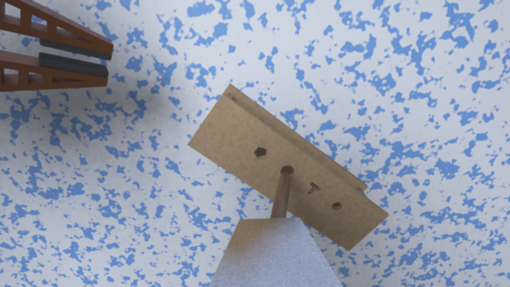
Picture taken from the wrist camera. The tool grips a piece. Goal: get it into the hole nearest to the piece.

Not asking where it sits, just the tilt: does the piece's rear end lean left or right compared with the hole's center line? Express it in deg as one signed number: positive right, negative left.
-9
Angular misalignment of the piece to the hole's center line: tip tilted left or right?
Right
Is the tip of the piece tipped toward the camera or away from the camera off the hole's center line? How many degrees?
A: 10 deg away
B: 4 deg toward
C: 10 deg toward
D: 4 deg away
D
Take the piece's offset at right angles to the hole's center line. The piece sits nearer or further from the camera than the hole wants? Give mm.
Nearer, 2.0 mm.
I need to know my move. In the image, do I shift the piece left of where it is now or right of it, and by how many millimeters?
Right of it, 1.1 mm
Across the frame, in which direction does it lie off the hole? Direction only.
left
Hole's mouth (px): (287, 171)
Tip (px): (285, 175)
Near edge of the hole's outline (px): (286, 165)
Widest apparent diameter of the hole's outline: 14 px
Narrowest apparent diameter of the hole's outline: 12 px
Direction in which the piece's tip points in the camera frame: [0.18, -0.33, 0.93]
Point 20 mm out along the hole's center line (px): (292, 194)
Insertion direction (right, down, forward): [0.01, -0.36, 0.93]
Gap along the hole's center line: 0.0070 m
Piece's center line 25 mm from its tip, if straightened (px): (292, 208)
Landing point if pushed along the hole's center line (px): (284, 168)
